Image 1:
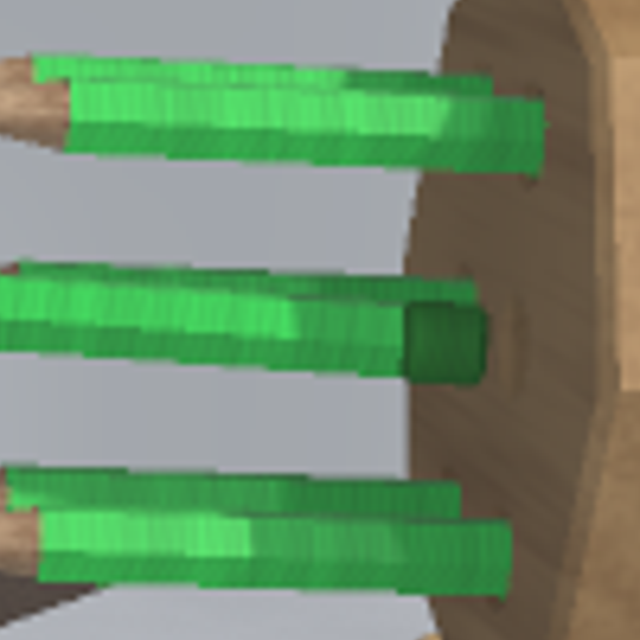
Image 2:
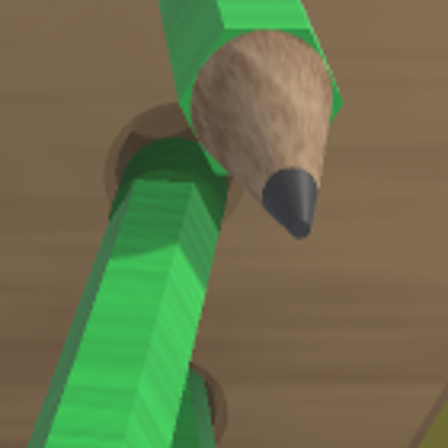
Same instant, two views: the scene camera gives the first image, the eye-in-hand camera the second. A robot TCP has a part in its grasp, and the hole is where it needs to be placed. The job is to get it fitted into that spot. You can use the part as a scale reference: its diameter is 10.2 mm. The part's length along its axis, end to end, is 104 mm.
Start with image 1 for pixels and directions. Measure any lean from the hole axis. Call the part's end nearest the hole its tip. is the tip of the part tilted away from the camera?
no

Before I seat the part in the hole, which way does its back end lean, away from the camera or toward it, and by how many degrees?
Away from the camera, by 10 degrees.

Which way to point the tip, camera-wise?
Away from the camera.

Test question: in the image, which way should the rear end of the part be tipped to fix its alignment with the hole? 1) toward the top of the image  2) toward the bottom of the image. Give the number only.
2
